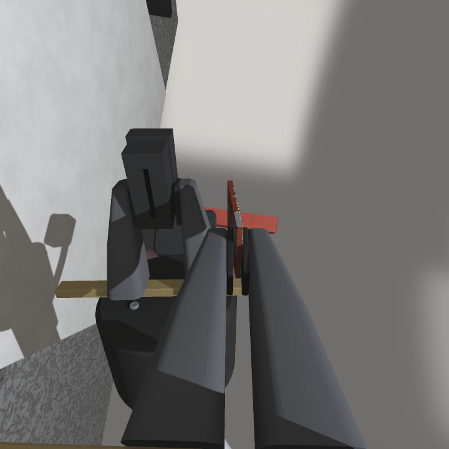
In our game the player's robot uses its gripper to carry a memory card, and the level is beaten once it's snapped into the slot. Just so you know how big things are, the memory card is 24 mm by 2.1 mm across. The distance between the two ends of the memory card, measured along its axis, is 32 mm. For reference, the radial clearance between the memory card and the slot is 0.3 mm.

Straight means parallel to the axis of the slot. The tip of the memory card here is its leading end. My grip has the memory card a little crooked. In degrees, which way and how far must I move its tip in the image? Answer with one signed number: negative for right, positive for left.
-3°
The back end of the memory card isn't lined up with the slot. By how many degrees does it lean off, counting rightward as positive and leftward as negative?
+3°
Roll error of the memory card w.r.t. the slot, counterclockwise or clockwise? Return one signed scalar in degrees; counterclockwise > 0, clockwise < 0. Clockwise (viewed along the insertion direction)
1
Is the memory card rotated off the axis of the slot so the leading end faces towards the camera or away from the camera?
away
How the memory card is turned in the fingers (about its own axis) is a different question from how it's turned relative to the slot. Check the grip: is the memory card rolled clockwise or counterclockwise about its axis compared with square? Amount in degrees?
0°
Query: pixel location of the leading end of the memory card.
(229, 205)
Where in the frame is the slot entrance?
(149, 194)
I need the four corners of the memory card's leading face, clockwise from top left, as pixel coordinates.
(227, 180), (232, 180), (231, 227), (227, 227)
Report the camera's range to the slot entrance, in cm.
12.6 cm
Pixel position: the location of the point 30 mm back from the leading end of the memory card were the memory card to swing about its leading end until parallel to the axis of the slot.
(233, 253)
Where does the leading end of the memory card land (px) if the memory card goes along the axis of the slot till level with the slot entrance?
(229, 201)
